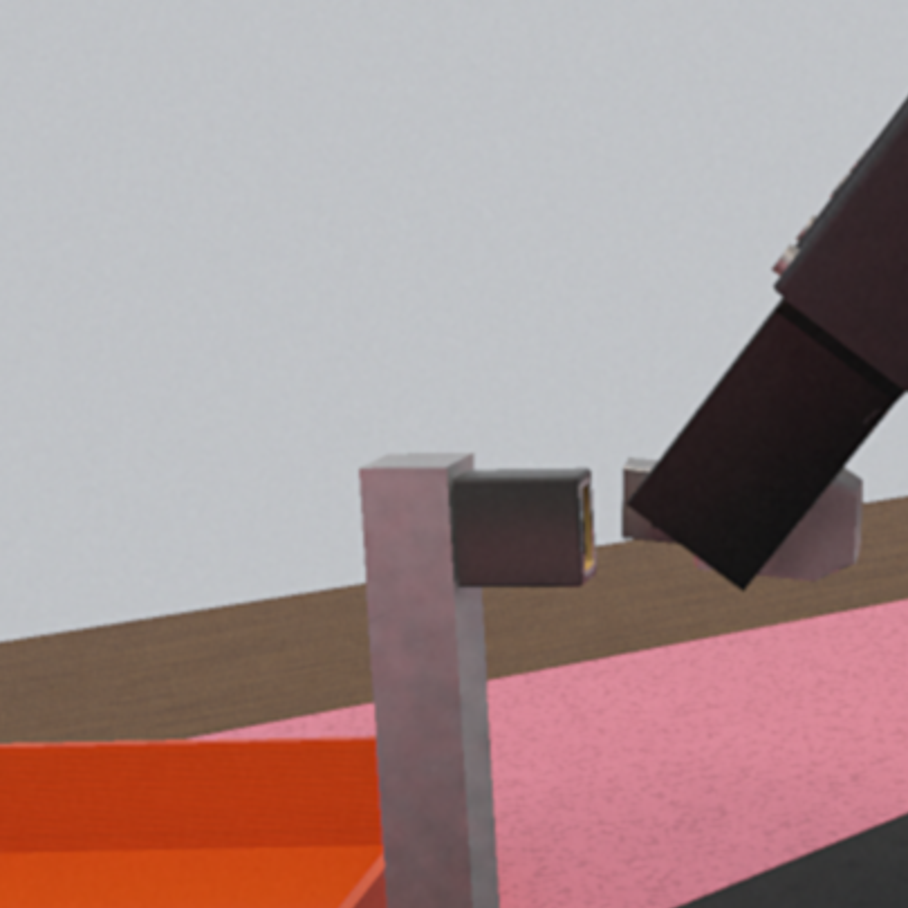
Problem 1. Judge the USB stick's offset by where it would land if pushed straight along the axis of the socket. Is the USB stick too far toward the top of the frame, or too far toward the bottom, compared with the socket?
Too far toward the top

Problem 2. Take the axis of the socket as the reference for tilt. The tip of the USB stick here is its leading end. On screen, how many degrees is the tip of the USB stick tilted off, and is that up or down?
6°, up

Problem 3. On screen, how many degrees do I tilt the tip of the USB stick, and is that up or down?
6°, down

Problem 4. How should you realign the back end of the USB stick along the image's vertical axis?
Tilt it up

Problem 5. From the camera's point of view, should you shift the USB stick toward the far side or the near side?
The near side

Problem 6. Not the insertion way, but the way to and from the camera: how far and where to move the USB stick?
9.2 mm closer to the camera

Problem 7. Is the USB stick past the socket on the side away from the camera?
Yes
